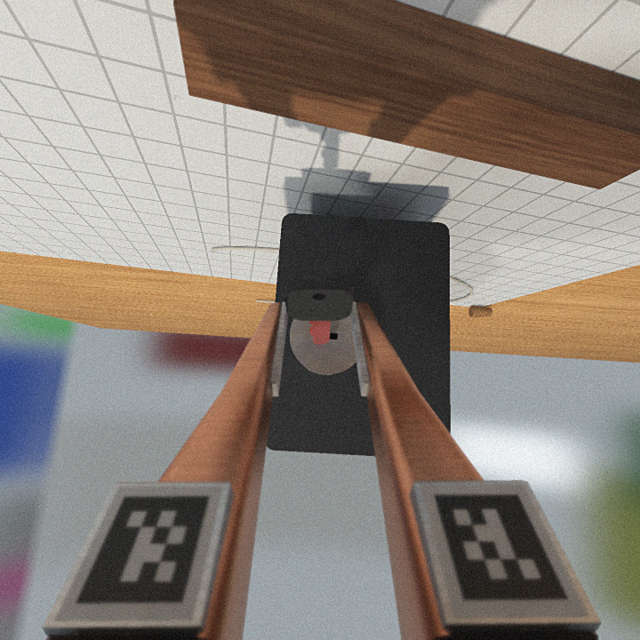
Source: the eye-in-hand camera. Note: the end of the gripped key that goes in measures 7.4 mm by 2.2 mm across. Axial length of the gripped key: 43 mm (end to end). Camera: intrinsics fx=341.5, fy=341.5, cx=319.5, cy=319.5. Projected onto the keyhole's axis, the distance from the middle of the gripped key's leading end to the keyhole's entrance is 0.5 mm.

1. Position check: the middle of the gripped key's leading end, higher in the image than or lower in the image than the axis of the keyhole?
Lower
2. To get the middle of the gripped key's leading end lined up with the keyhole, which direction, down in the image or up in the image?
Up
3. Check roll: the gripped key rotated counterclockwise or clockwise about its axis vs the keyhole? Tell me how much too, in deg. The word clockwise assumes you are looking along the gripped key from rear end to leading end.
Counterclockwise, 3°
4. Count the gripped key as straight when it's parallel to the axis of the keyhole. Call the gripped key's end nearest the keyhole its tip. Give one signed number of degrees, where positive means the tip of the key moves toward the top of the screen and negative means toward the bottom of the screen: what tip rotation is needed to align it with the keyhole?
16
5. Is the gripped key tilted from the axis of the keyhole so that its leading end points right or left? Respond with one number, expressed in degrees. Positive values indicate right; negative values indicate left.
1
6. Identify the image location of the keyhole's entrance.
[327, 335]
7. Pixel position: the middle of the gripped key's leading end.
[319, 341]
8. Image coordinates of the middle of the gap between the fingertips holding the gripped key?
[319, 308]
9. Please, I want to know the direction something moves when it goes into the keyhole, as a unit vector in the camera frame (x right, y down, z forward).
[-0.02, 0.17, 0.99]
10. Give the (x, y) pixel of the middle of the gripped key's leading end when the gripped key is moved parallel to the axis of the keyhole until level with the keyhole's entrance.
[319, 342]
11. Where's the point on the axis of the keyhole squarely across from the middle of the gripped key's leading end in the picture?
[327, 335]
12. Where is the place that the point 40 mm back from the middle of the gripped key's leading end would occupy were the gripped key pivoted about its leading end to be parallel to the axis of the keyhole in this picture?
[322, 327]
